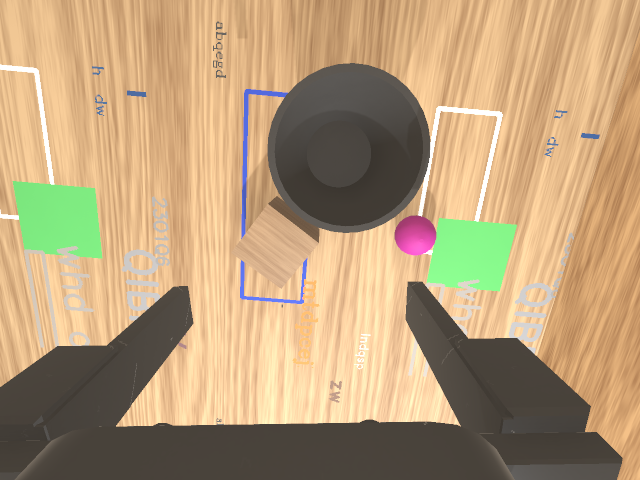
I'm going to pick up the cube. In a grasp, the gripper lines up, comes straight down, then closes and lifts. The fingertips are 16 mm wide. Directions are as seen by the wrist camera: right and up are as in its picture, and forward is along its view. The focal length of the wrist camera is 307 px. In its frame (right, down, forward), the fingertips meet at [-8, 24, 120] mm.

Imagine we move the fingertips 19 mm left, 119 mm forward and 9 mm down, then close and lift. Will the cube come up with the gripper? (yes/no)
no

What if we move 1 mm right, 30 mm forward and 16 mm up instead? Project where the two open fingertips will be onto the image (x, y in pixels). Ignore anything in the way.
[218, 258] and [389, 254]

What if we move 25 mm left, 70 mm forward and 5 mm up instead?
[197, 272] and [333, 270]

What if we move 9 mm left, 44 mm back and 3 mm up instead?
[77, 332] and [418, 326]

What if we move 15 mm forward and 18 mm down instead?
[204, 337] and [395, 334]
